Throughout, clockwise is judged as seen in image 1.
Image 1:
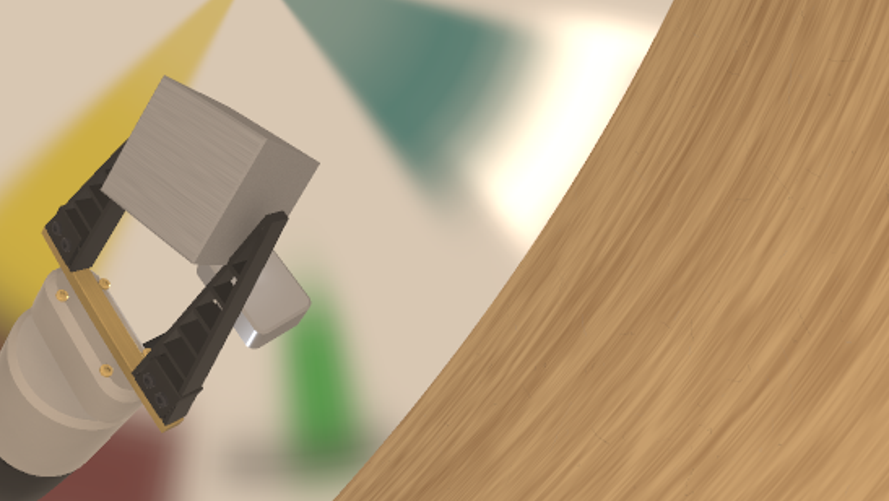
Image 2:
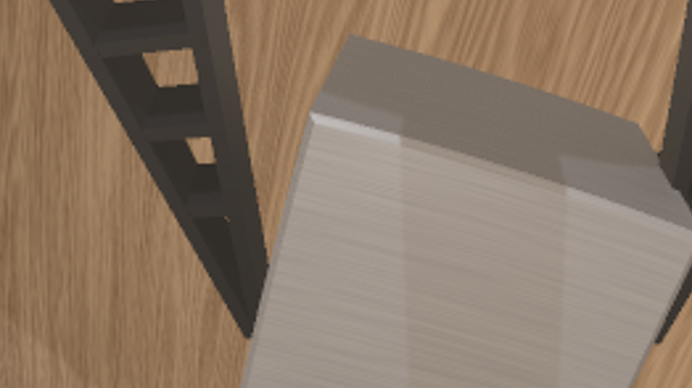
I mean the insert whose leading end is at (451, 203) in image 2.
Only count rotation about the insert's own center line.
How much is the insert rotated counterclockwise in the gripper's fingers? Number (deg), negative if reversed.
17
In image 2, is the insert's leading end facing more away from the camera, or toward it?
away
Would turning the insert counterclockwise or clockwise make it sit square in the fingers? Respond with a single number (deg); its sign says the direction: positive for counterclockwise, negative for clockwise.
-17
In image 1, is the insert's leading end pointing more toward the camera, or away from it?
toward
